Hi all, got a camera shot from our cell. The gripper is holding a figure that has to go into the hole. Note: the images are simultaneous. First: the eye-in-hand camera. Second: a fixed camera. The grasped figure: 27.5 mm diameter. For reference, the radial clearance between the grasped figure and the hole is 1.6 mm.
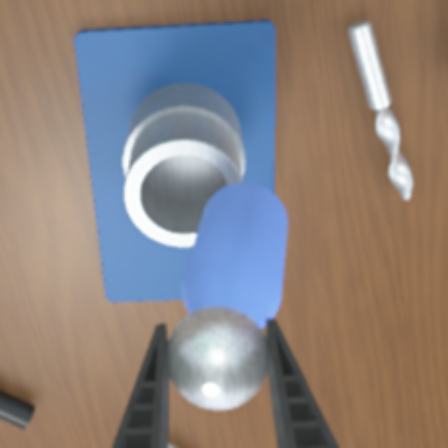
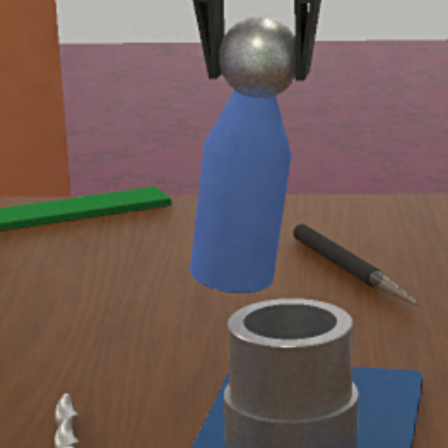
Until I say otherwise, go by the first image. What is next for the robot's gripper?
Swing the figure's tail end 9° right and 3° farther from the camera, pivoting on its leading end. Shift the figure 20 mm left and 4 mm closer to the camera. Then guide it straight in.
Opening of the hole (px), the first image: (184, 195)
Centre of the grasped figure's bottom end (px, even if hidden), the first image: (245, 221)
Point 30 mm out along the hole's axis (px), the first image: (183, 241)
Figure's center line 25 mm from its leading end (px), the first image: (237, 259)
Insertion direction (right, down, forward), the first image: [0.02, -0.49, 0.87]
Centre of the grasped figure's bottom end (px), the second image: (231, 275)
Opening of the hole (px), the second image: (290, 321)
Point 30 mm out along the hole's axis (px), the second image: (289, 233)
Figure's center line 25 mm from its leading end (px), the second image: (240, 204)
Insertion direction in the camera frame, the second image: [0.01, 0.92, 0.39]
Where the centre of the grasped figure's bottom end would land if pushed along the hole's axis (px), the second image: (232, 314)
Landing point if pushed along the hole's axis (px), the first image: (242, 201)
